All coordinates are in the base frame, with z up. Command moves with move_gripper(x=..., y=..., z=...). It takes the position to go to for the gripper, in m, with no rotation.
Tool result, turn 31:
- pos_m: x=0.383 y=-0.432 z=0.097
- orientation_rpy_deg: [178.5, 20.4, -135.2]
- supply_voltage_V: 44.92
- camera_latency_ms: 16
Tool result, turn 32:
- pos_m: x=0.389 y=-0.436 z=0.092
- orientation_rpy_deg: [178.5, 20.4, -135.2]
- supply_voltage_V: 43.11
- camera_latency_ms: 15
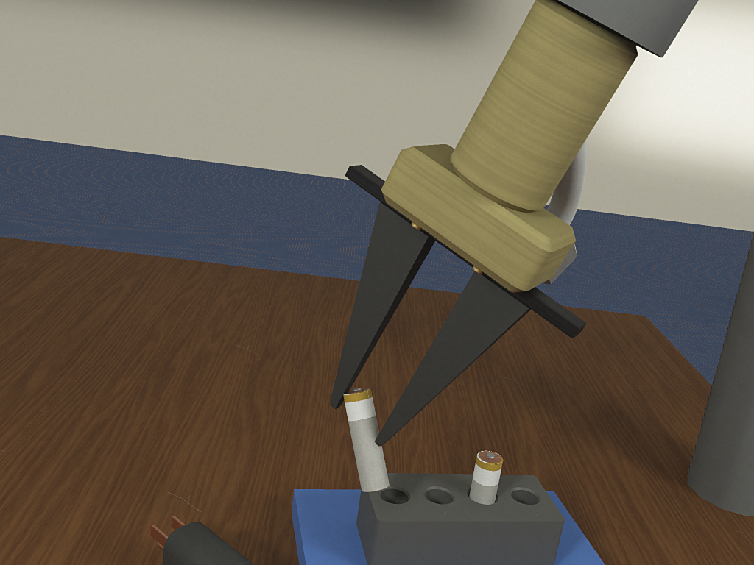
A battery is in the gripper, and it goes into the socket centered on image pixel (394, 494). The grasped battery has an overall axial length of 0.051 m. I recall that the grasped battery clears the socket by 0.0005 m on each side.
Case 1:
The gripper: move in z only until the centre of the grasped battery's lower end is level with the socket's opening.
move_gripper(x=0.389, y=-0.436, z=0.076)
